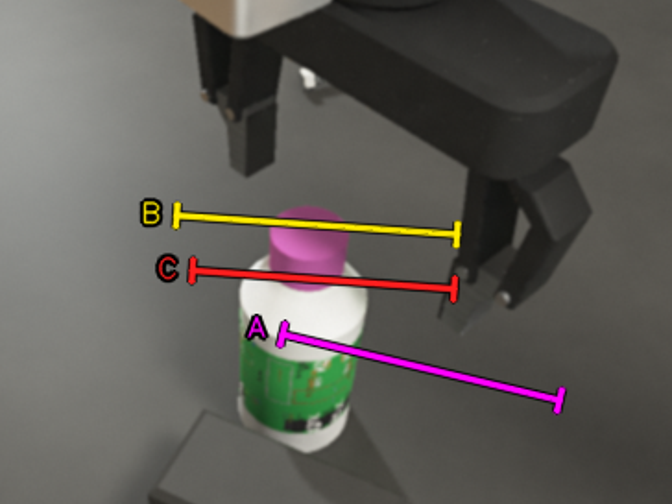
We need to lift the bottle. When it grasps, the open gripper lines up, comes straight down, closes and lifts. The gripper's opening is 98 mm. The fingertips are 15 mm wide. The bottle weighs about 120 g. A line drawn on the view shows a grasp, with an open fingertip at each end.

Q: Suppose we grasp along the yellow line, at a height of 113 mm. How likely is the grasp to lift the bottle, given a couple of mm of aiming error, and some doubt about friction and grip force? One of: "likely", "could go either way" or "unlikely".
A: unlikely
